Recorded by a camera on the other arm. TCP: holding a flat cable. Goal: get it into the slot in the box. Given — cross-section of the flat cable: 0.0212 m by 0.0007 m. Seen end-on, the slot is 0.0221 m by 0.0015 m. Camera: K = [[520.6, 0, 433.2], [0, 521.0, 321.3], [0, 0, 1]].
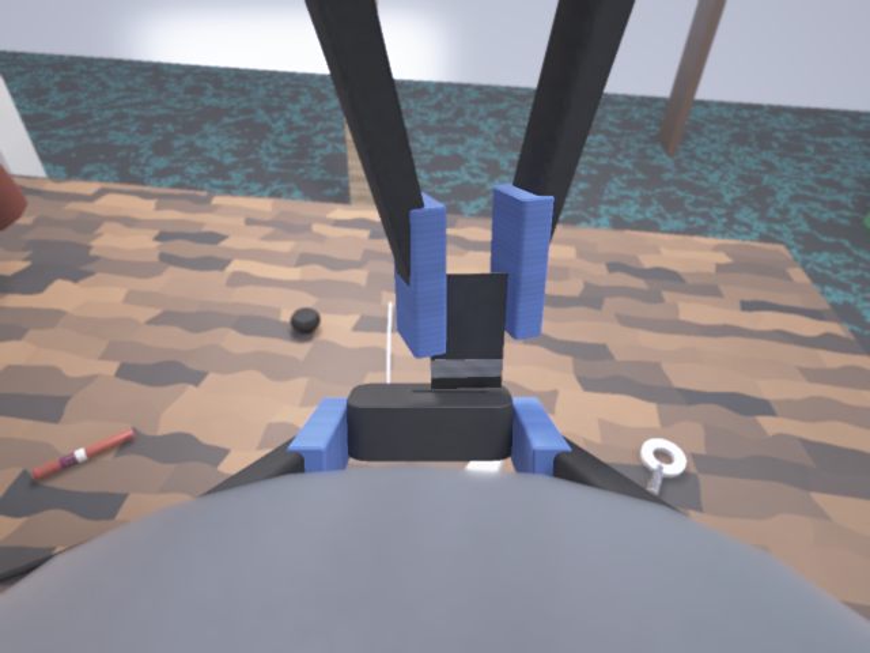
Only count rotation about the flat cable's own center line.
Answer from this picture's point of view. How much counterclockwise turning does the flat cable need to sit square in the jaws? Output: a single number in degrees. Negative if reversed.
18

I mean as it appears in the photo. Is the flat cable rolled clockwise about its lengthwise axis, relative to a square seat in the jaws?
Yes

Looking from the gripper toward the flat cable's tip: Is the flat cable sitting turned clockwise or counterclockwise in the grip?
Clockwise
